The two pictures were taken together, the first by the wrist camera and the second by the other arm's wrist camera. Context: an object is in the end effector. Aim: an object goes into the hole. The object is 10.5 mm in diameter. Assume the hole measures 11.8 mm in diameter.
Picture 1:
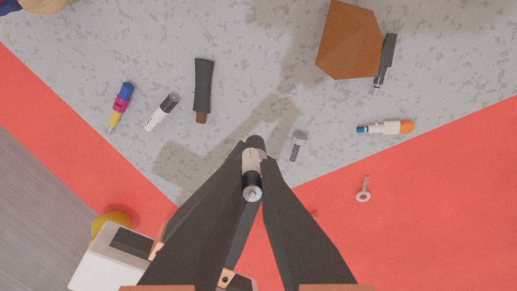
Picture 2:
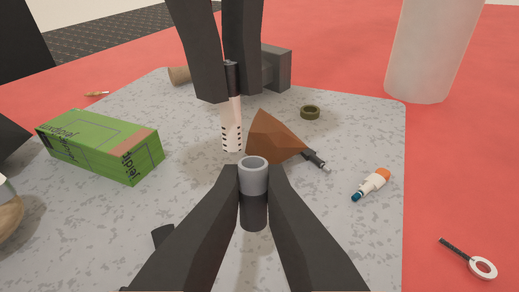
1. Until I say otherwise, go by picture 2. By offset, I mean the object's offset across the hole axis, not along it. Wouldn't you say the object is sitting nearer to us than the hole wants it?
No
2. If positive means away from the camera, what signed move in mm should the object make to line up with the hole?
-9.0 mm
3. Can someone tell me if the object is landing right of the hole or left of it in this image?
It's landing left of it.
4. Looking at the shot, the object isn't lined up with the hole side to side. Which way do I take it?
Right
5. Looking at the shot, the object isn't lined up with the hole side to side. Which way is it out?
Left
